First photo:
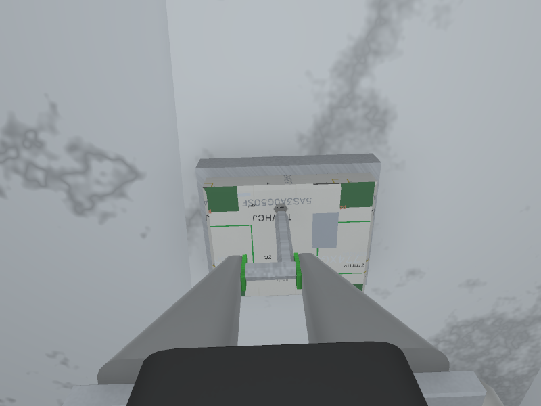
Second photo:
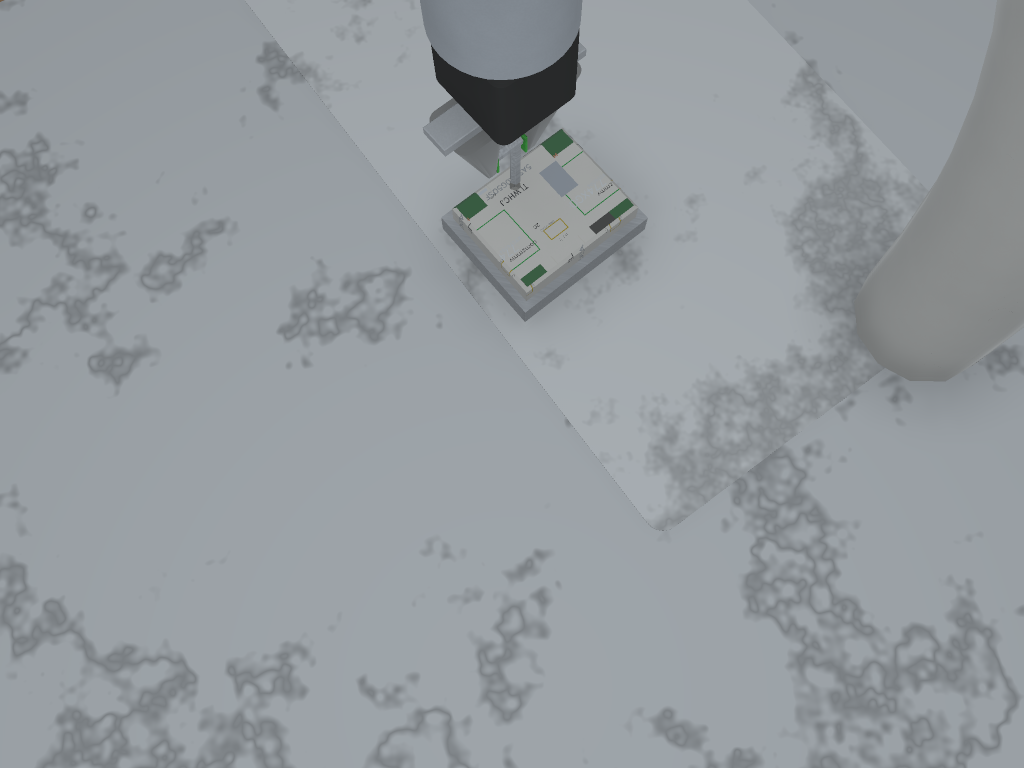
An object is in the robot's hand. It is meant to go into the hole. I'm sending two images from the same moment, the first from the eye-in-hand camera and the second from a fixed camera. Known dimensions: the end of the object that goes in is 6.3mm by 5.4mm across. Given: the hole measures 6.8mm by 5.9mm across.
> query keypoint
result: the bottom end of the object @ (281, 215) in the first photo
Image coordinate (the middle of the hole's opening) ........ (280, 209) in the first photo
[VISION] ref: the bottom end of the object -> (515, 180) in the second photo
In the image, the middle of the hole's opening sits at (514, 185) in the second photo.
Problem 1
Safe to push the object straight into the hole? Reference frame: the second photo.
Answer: Yes. It's lined up and straight, so slide it straight in.
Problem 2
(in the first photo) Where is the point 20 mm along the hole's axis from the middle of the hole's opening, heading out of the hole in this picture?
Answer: (282, 230)
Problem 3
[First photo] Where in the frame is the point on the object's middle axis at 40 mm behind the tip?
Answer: (286, 267)
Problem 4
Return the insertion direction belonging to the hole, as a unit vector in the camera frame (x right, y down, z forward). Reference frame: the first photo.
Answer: [-0.02, -0.45, 0.89]
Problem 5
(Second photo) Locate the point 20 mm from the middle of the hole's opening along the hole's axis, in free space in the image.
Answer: (515, 167)
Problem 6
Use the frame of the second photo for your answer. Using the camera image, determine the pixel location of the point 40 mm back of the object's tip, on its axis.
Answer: (515, 143)
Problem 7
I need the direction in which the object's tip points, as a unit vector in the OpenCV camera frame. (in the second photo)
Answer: [0.00, 0.30, 0.95]
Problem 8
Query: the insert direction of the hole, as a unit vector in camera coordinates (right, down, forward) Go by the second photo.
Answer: [0.00, 0.30, 0.95]
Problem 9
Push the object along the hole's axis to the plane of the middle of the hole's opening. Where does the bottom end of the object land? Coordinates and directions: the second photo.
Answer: (515, 185)
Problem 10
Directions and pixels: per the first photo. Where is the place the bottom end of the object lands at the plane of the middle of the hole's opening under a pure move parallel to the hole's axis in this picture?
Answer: (280, 209)
